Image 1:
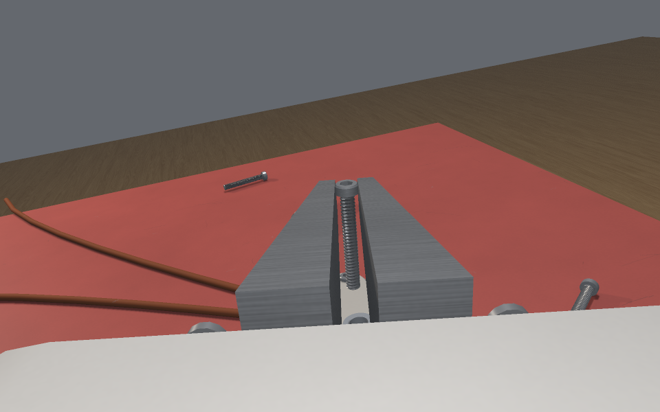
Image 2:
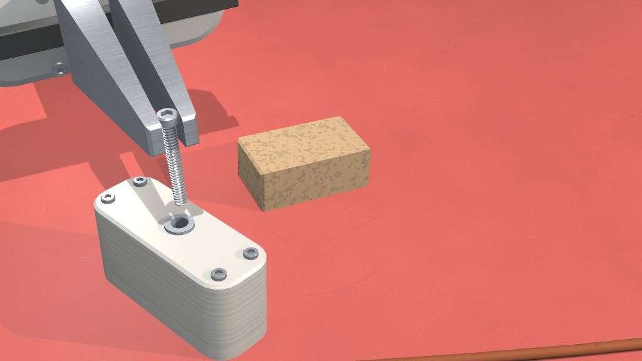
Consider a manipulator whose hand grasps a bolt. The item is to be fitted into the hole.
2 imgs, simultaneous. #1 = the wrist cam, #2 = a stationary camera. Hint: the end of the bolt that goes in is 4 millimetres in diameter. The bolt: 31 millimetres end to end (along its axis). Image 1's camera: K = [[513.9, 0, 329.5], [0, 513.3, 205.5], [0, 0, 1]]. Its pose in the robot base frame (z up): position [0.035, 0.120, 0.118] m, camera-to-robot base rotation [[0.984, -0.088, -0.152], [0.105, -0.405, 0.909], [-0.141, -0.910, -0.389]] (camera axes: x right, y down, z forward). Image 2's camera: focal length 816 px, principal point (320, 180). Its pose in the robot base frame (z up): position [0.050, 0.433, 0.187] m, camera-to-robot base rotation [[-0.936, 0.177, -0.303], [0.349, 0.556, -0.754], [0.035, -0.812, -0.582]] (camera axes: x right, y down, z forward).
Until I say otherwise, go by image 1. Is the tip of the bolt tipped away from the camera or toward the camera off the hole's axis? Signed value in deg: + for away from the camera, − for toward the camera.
0
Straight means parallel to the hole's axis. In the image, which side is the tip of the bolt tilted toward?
Left
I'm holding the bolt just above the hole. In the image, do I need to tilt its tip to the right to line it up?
Yes
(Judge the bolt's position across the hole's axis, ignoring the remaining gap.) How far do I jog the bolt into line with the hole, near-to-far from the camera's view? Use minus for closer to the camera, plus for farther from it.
-3.2 mm
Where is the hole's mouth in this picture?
(358, 322)
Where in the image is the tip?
(353, 286)
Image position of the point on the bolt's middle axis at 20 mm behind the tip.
(349, 221)
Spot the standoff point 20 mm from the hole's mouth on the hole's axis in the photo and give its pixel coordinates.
(349, 260)
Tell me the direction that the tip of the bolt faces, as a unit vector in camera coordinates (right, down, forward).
[0.08, 0.92, 0.39]
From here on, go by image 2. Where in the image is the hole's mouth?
(179, 222)
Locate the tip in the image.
(181, 202)
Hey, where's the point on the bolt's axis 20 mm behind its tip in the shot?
(172, 146)
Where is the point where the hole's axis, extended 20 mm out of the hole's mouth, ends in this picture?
(174, 168)
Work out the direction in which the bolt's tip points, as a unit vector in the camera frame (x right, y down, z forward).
[0.02, 0.79, 0.61]
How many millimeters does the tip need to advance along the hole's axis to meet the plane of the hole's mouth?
9.9 mm
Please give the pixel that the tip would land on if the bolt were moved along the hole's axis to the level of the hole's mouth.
(183, 228)
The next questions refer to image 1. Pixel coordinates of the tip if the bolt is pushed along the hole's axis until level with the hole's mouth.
(357, 315)
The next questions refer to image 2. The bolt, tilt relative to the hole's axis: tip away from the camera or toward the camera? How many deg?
1° away
